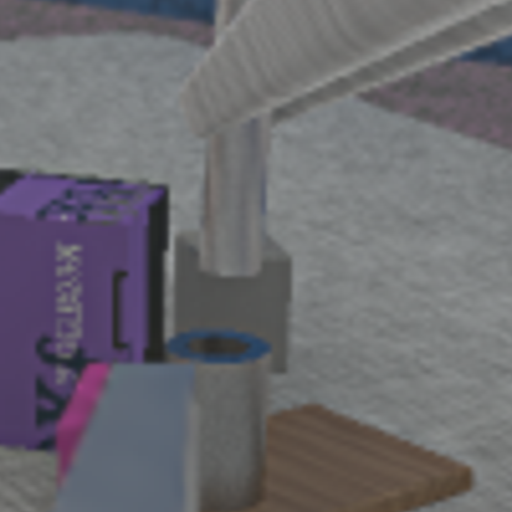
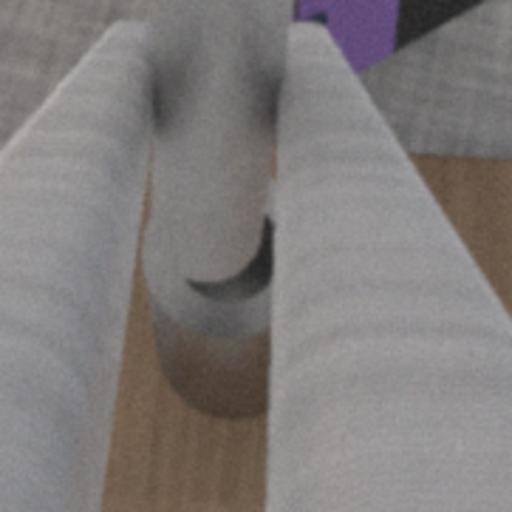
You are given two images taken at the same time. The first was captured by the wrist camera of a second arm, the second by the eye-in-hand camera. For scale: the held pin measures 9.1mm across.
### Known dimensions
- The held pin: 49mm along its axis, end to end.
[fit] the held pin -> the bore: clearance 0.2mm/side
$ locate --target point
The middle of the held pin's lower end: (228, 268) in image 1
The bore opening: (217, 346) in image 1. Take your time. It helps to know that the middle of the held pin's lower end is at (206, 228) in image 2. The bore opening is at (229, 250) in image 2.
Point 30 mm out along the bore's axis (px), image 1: (224, 146)
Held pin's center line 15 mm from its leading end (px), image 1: (236, 165)
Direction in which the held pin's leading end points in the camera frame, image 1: [-0.10, 0.94, 0.32]
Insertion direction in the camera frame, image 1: [-0.06, 0.93, 0.37]
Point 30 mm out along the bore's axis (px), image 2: (220, 101)
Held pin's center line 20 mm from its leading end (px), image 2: (214, 123)
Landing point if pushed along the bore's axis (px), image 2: (211, 285)
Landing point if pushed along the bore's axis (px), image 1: (225, 353)

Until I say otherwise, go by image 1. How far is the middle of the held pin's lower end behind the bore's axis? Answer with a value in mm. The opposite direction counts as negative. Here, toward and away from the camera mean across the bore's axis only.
-3.3

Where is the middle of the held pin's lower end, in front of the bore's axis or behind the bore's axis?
In front

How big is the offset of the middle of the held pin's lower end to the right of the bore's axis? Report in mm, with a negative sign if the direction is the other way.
1.2

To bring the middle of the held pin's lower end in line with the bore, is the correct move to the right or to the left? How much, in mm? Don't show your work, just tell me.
1.2 mm left

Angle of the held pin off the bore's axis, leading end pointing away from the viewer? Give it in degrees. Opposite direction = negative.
-3

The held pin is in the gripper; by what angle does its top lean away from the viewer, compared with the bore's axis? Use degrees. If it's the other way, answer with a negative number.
3

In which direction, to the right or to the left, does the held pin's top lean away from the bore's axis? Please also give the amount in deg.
2° right

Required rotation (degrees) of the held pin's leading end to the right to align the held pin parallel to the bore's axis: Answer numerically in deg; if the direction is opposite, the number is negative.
2
